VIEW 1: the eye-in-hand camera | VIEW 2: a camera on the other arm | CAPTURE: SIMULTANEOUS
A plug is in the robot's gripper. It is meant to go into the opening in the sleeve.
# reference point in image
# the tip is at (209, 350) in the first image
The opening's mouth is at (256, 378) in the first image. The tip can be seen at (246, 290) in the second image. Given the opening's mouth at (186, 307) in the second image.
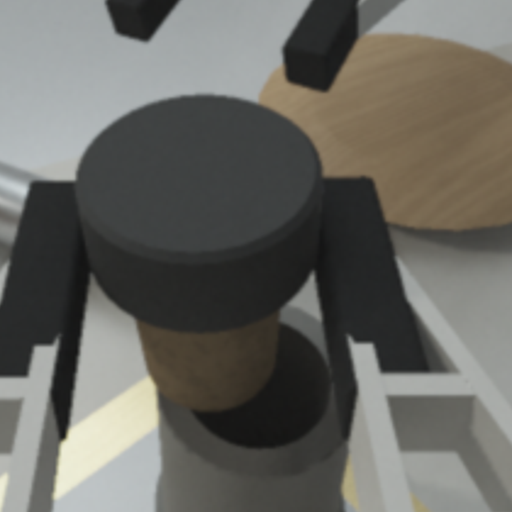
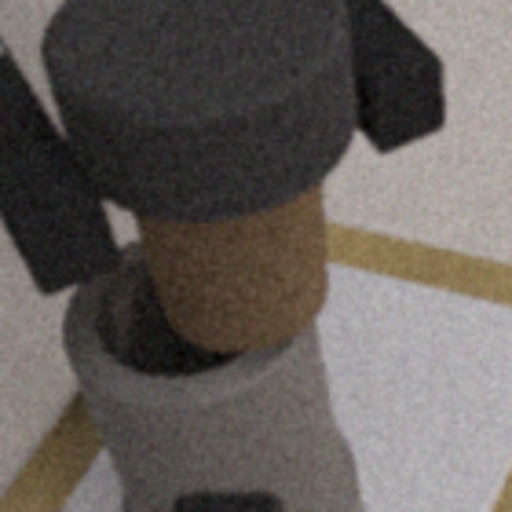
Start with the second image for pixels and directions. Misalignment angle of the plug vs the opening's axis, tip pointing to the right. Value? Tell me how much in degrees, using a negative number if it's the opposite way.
-2
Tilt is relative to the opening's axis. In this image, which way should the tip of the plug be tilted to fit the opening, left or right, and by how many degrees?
Right, 2 degrees
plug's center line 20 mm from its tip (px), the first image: (204, 270)
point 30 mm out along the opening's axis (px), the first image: (263, 252)
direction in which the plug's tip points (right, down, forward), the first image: [0.06, 0.80, 0.60]
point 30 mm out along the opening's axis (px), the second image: (133, 130)
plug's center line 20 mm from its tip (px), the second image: (223, 173)
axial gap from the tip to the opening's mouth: 2.2 mm
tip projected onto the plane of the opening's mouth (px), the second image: (249, 302)
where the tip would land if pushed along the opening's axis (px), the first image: (209, 358)
